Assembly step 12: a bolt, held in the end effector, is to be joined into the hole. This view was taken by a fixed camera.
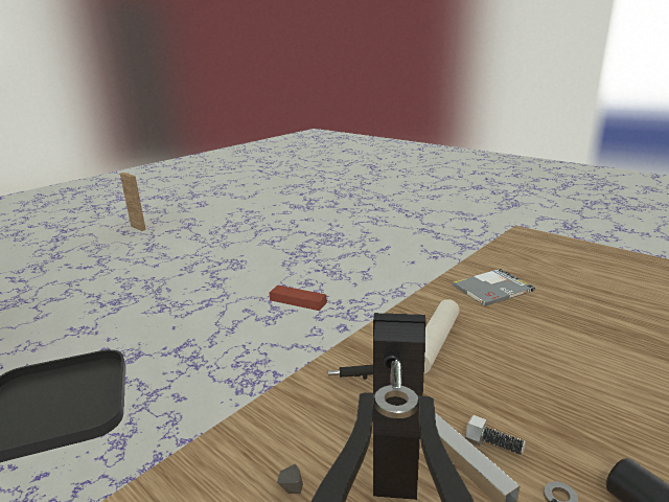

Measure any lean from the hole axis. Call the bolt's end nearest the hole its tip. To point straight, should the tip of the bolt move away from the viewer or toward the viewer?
toward
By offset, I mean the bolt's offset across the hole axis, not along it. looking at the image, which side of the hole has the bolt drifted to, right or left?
right
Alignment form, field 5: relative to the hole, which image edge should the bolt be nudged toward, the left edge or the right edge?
Left edge
